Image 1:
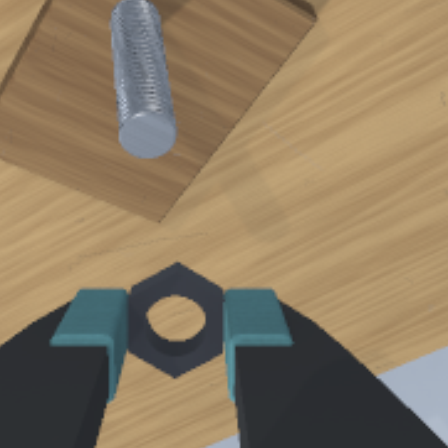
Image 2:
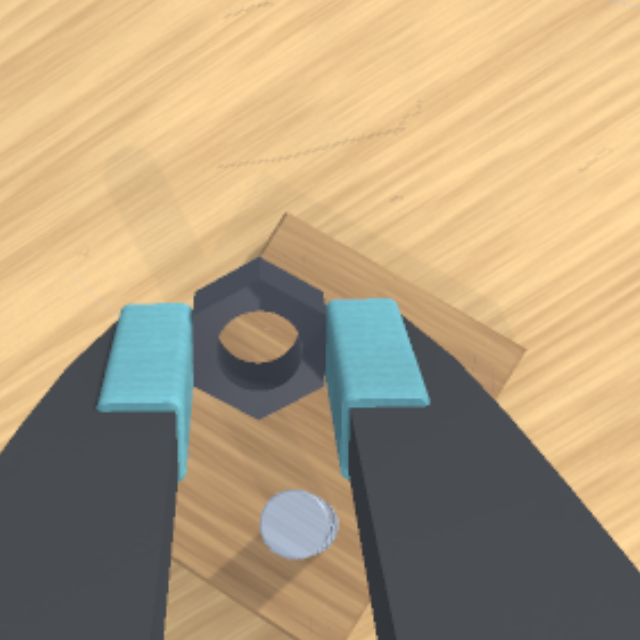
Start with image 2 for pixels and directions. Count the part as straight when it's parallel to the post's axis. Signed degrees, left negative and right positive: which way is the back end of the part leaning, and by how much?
+6°

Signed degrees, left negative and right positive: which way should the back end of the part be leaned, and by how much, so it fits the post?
-6°

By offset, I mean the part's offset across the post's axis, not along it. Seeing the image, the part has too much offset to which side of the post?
The left

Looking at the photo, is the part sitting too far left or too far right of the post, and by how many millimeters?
Too far left, 3 mm

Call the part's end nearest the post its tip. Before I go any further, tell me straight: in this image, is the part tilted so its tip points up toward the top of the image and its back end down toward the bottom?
Yes

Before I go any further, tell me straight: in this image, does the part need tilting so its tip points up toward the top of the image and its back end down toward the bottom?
No

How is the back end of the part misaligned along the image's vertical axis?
Tilted down

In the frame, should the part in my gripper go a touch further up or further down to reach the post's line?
down

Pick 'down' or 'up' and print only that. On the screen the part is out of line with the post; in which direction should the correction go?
down

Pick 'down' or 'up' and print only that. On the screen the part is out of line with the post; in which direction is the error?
up
